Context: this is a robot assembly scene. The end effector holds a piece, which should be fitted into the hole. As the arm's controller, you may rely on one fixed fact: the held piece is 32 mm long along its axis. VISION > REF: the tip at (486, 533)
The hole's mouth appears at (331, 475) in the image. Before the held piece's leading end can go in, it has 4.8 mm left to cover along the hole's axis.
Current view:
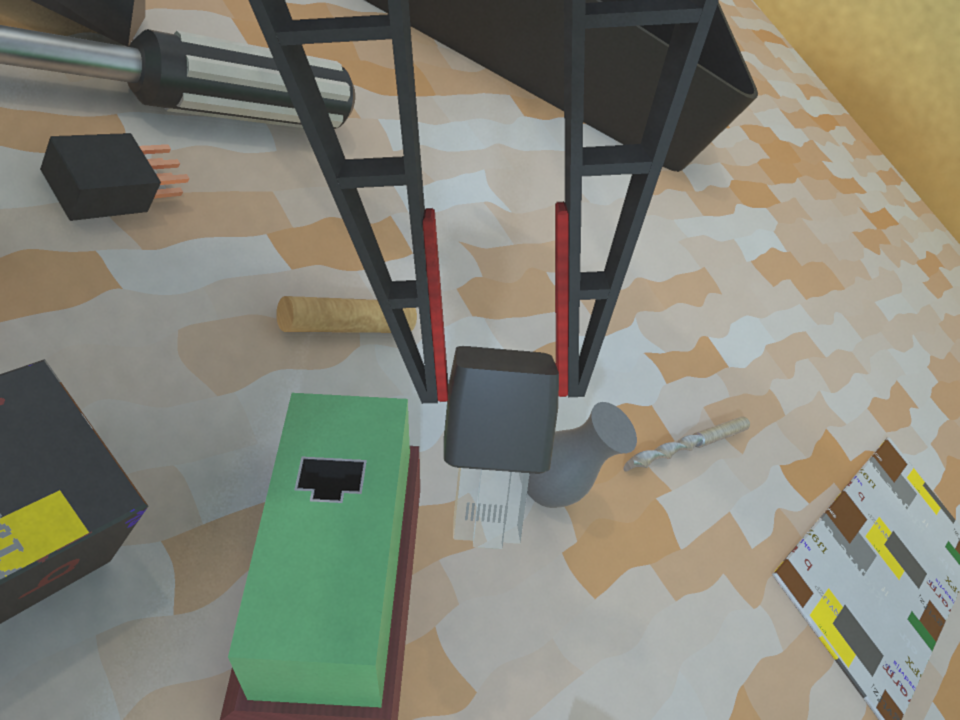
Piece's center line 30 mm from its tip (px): (504, 372)
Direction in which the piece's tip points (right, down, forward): [-0.10, 0.95, 0.29]
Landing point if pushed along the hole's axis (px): (484, 546)
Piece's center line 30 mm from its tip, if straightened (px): (494, 431)
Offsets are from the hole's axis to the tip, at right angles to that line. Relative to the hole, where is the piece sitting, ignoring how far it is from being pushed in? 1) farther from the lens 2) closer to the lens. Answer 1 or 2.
2
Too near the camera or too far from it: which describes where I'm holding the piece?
Too near the camera.
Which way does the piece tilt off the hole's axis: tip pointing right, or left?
Left
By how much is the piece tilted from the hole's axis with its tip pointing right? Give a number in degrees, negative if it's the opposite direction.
-7
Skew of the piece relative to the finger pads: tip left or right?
Left
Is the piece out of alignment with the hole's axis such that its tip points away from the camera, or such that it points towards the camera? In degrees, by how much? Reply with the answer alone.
Towards, 31°
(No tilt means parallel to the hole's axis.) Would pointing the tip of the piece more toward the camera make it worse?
Yes
